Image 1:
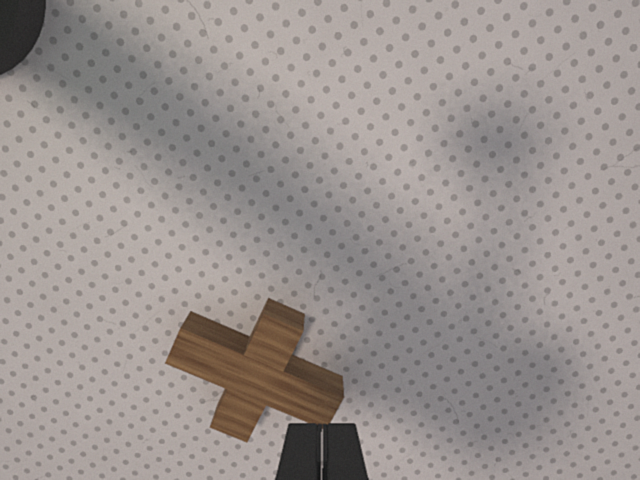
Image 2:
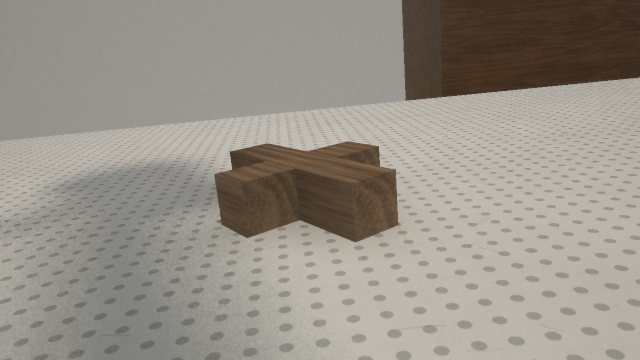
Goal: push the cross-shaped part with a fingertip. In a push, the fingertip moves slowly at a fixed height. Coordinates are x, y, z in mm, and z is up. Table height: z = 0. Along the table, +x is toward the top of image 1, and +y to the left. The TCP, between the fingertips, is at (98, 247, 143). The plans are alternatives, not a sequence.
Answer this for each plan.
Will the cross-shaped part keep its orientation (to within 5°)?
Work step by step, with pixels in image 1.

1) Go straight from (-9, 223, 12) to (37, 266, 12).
Center of mass: (257, 370)
Path: (361, 464) to (291, 399)
Looking along the push, its line passes 1 mm right of the center of mass.
The fingertip meets that side 68° from head-on, so it slides along it, and the force ends up right of the center of mass.
That turns it counterclockwise.
Answer: No.

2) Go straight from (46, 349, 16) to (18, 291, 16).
Center of mass: (257, 370)
Path: (149, 389) to (250, 430)
Looking along the push, its line passes 37 mm right of the center of mass.
Pushing on the right turns it counterclockwise.
Answer: No.

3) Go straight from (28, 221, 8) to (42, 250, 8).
Center of mass: (257, 370)
Path: (365, 409) to (317, 389)
Looking along the push, its line passes 1 mm right of the center of mass.
That leaves almost no lever to turn it.
Answer: Yes.

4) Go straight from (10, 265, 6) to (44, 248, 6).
Center of mass: (257, 370)
Path: (294, 433) to (320, 384)
Looking along the push, its line passes 39 mm right of the center of mass.
Pushing on the right turns it counterclockwise.
Answer: No.

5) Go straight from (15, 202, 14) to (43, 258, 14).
Center of mass: (257, 370)
Path: (396, 434) to (303, 393)
Looking along the push, its line passes 1 mm left of the center of mass.
That leaves almost no lever to turn it.
Answer: Yes.
